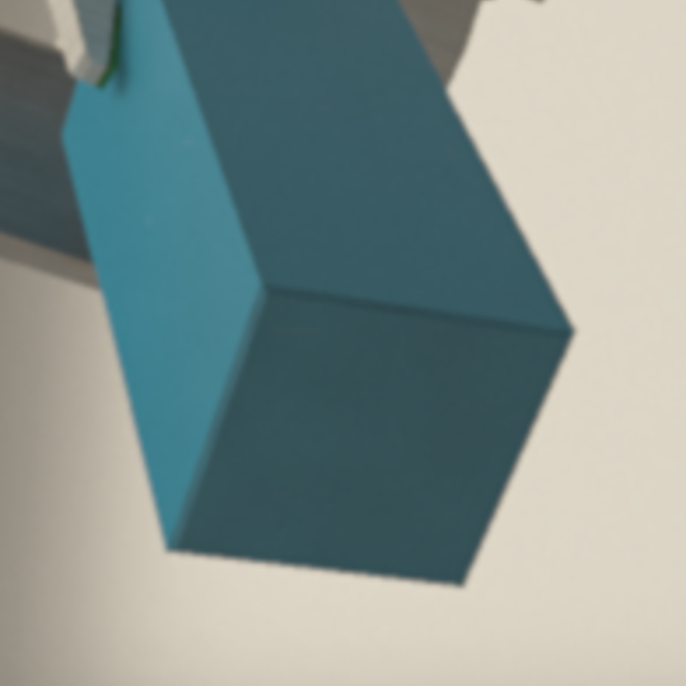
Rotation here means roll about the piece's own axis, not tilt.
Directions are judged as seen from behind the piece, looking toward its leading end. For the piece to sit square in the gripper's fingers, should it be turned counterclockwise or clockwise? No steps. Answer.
Counterclockwise

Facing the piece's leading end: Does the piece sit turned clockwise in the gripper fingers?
No
